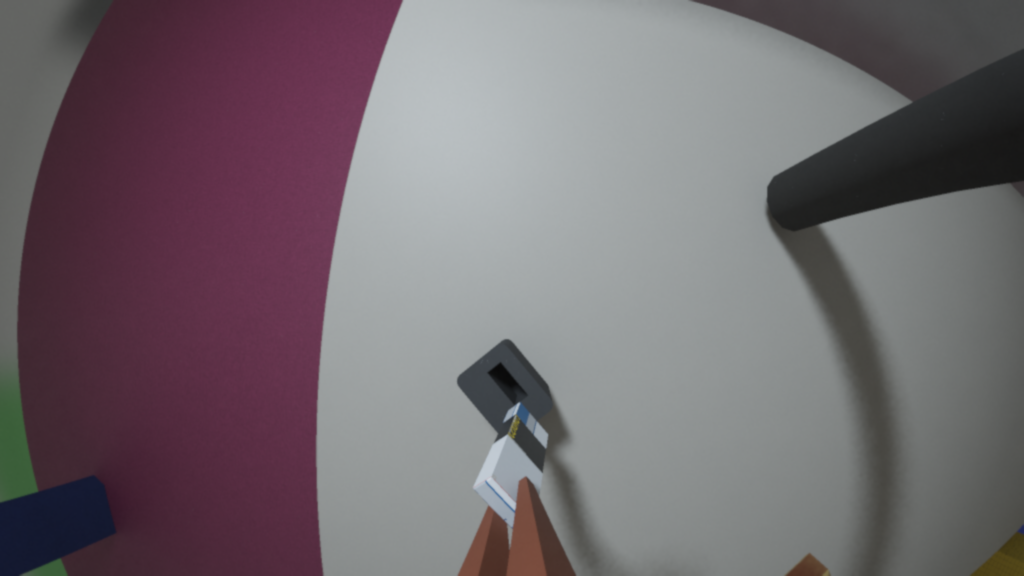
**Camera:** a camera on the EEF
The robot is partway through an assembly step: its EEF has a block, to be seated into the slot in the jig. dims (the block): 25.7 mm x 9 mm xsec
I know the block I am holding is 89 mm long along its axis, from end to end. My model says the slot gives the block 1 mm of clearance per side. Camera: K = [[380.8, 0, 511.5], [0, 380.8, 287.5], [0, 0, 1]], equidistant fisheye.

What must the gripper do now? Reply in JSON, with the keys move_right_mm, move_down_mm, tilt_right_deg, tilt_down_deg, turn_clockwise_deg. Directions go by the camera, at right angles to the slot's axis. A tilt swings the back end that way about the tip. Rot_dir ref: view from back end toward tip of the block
{"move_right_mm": -13.2, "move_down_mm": -19.2, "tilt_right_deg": 5, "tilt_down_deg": -6, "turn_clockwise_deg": 0}

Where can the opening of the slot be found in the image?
(507, 384)

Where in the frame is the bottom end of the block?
(528, 422)

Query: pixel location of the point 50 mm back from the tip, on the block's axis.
(517, 461)

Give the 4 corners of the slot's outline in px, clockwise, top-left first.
(487, 372), (500, 361), (528, 395), (514, 406)

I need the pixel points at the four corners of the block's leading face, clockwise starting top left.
(509, 410), (520, 403), (546, 433), (536, 441)

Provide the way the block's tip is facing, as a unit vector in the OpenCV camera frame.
[0.14, -0.03, 0.99]

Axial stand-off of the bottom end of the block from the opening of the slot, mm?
Hard to tell when looking along the axis: roughly 0 to 23 mm. A side view would help.

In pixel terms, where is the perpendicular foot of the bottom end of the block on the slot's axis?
(505, 390)

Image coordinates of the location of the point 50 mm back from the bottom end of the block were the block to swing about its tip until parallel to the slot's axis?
(526, 452)

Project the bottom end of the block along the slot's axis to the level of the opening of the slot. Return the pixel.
(528, 413)
